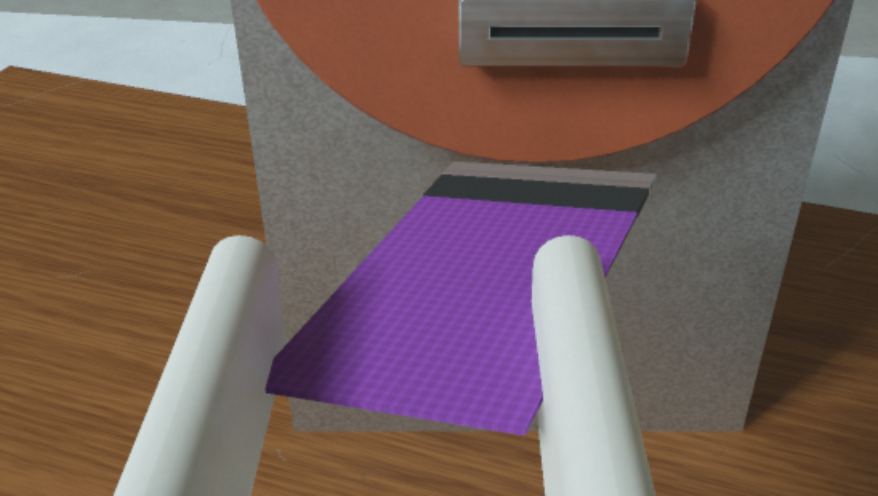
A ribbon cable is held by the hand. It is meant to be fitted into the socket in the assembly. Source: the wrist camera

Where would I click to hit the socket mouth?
(575, 33)

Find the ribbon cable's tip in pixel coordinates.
(551, 170)

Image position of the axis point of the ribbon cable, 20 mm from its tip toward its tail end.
(496, 246)

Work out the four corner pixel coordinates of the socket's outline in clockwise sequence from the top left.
(490, 27), (661, 27), (659, 38), (490, 38)

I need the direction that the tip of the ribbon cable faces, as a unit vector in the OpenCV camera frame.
[0.36, -0.53, 0.77]

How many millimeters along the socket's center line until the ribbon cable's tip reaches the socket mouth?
42.6 mm

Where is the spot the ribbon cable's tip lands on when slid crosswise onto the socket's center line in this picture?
(607, 174)

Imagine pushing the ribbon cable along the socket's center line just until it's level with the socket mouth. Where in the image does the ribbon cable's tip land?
(531, 29)

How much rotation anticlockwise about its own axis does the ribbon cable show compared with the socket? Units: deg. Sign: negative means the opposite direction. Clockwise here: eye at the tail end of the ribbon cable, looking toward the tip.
+7

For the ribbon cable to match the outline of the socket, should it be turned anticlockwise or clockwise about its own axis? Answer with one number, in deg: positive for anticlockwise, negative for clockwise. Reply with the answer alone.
-7

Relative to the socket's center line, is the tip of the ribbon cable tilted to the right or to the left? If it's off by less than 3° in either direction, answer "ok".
right

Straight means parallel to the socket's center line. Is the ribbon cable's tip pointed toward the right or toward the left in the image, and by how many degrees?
Toward the right, 19°

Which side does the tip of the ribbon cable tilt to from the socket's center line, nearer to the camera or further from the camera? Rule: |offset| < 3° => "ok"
further

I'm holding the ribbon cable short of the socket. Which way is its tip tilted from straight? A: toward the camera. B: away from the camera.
B

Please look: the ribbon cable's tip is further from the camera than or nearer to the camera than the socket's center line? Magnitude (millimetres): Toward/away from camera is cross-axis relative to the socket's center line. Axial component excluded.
2.1 mm nearer

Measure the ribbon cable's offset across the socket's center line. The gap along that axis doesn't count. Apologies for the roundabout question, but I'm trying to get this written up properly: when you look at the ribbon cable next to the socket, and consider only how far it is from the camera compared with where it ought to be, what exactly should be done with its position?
Move it farther from the camera

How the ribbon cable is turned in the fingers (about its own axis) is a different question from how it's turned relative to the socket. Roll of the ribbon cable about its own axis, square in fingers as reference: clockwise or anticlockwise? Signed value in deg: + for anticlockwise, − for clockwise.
+6
